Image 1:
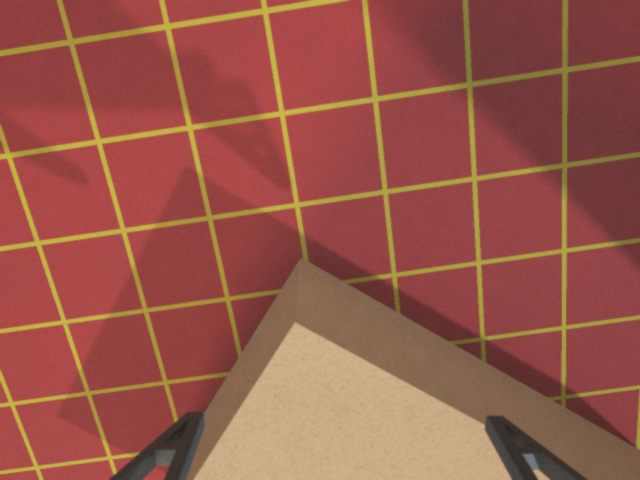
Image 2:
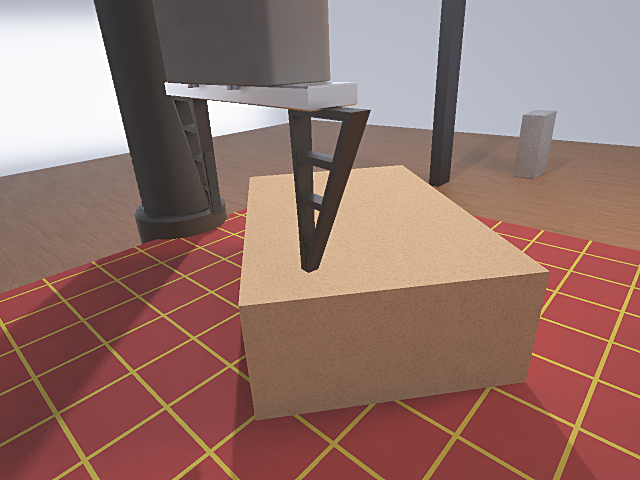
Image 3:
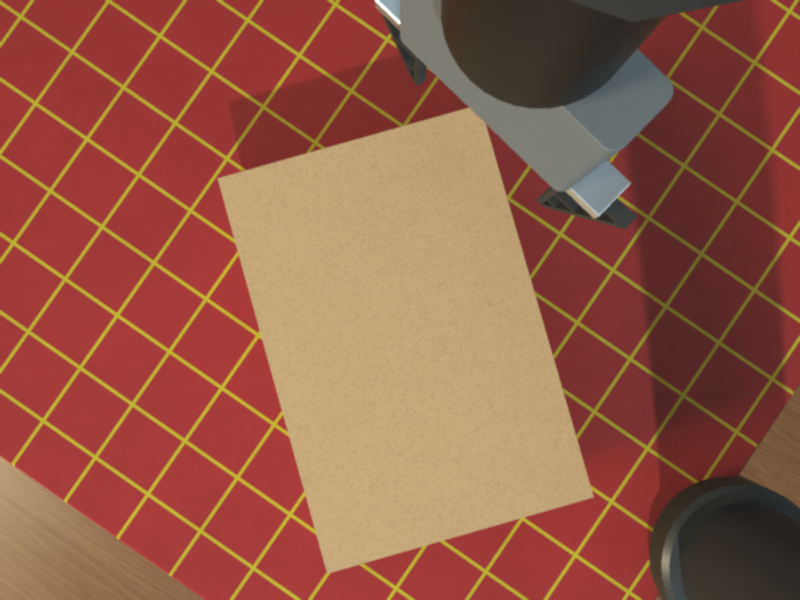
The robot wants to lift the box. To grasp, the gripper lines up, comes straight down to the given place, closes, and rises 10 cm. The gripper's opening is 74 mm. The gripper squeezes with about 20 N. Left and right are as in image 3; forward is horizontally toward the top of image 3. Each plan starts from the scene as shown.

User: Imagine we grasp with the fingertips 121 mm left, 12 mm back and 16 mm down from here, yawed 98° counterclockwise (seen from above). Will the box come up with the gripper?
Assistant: No

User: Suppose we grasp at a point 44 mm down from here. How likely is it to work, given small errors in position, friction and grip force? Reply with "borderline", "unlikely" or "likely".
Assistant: unlikely

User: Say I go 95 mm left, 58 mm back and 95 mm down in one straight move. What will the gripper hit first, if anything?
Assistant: The box

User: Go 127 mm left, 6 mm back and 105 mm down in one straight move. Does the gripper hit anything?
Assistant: Yes

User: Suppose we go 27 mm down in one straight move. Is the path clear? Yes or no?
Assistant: Yes
